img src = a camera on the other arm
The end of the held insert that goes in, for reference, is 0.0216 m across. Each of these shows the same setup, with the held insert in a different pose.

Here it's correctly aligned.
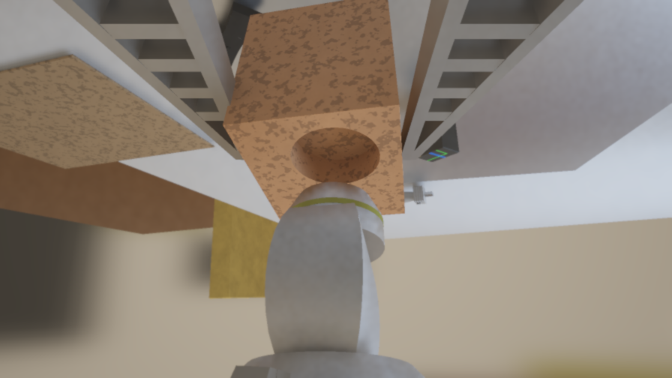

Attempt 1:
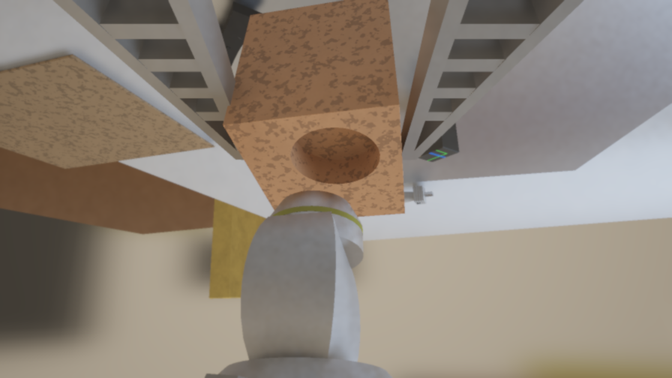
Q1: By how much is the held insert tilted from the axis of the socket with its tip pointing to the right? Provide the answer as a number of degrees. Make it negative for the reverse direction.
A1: 0
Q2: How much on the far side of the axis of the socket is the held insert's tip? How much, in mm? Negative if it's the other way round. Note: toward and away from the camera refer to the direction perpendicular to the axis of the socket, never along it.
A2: 2.7
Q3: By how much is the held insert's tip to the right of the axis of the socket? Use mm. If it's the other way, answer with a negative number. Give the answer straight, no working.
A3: -4.2
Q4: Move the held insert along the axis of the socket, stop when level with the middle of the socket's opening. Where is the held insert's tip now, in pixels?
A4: (318, 164)

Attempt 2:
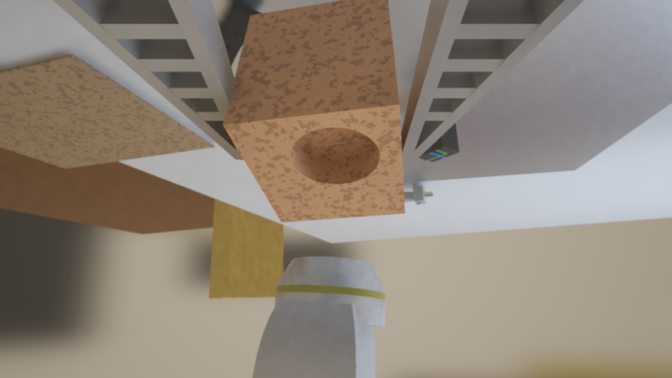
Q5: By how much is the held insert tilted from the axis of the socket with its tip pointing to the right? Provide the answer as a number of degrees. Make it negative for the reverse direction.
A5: 2
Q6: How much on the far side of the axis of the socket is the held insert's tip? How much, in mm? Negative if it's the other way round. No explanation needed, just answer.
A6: -0.1
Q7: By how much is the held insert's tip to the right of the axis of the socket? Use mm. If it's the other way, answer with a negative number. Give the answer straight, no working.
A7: 0.0
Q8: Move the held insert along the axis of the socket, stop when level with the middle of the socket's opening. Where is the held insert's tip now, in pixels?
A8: (335, 158)

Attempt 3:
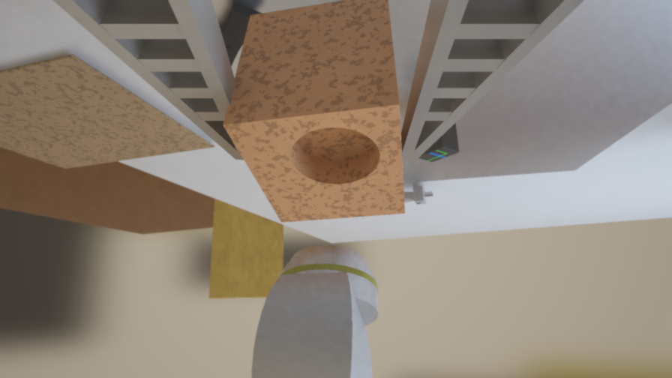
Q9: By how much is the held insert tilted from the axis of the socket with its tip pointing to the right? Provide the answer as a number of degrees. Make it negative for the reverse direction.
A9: 2
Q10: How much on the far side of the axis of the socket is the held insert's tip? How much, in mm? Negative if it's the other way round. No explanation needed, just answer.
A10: 7.2
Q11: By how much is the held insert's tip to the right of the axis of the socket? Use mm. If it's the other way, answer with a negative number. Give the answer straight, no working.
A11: -0.8
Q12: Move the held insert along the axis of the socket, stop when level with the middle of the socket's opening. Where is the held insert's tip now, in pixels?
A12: (331, 175)

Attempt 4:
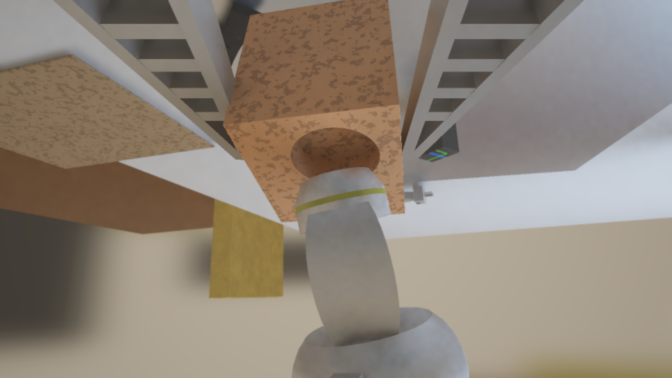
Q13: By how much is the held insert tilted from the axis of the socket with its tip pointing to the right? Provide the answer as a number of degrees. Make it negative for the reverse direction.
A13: -14
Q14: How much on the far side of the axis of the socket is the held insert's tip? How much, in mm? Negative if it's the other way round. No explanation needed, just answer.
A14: -0.1
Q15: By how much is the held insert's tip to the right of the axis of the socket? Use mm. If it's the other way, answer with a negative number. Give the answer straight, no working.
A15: 0.1
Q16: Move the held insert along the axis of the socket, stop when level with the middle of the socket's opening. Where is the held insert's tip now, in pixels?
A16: (335, 158)

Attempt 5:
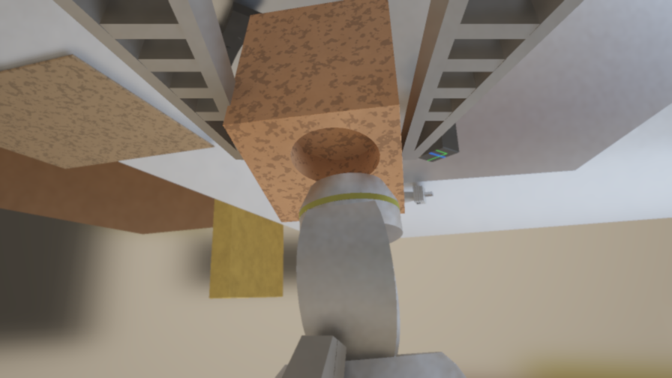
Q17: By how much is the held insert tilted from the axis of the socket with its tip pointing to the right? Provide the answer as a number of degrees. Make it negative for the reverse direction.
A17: -5
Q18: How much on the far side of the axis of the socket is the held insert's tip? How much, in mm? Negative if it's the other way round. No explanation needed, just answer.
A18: -3.2
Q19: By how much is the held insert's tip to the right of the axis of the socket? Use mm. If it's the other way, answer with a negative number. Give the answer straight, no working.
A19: 2.8
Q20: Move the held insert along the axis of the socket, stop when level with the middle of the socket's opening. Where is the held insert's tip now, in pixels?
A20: (346, 150)

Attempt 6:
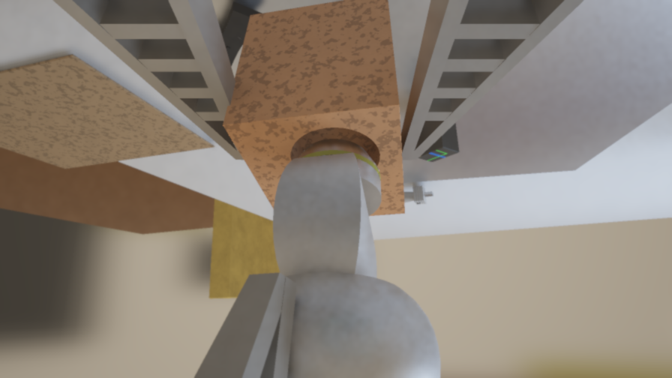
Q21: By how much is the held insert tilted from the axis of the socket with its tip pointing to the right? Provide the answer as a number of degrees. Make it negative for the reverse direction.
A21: 0
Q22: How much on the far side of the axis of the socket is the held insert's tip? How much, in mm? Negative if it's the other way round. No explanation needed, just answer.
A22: 0.1
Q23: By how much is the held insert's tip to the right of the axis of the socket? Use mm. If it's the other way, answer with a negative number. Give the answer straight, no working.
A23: -0.1
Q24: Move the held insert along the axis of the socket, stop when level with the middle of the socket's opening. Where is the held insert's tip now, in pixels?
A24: (334, 158)

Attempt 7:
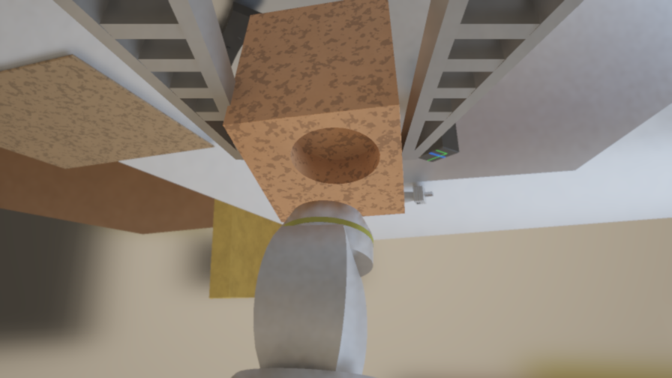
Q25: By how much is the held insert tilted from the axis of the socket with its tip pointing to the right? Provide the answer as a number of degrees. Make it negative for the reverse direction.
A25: 2
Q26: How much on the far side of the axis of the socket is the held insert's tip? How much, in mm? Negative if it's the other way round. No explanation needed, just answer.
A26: 5.0
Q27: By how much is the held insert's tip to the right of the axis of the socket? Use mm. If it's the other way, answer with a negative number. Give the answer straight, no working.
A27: -1.5
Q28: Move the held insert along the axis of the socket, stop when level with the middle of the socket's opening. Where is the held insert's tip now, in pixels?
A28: (329, 170)
